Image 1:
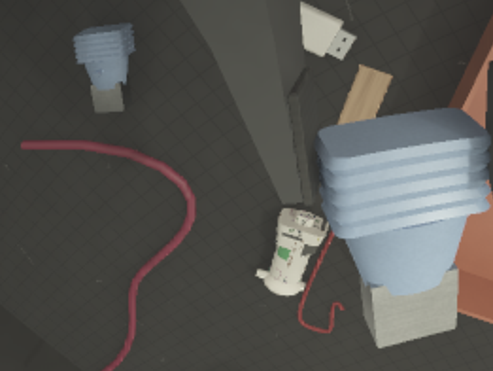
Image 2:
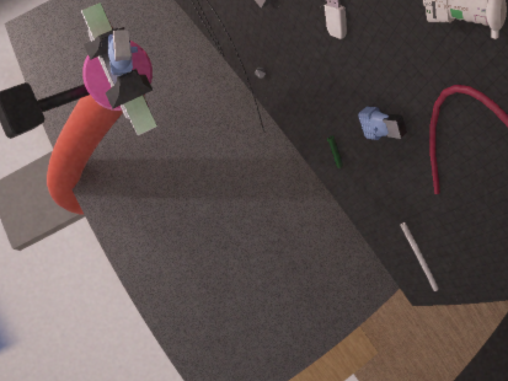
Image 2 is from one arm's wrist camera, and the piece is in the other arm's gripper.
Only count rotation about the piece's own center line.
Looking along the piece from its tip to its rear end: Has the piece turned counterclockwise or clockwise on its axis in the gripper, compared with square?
Clockwise
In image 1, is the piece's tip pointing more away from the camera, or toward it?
Away
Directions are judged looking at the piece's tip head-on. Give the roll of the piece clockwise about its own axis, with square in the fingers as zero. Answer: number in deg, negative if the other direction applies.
19
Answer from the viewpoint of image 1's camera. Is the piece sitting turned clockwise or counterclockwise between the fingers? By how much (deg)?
19° counterclockwise
